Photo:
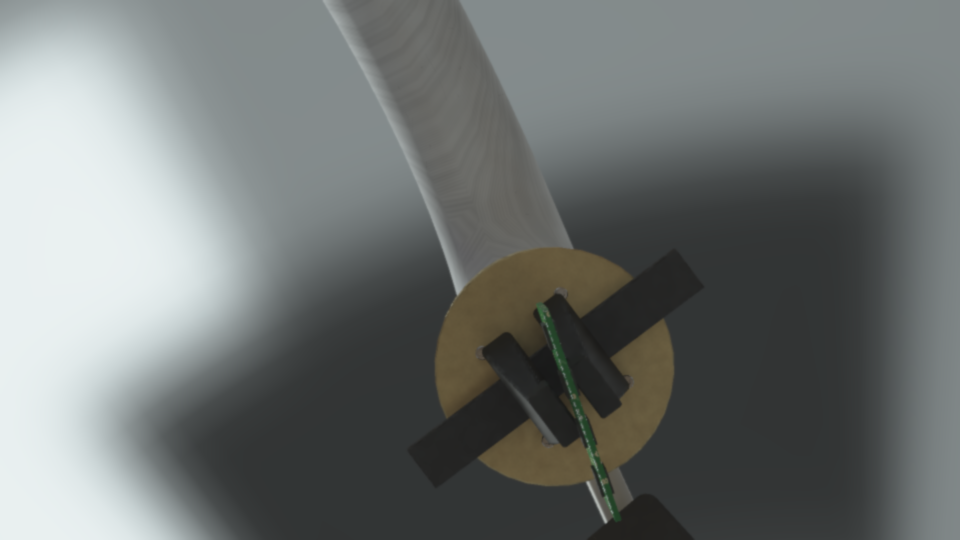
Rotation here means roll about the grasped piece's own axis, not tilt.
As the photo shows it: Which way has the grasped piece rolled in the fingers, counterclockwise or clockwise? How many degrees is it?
18 degrees clockwise
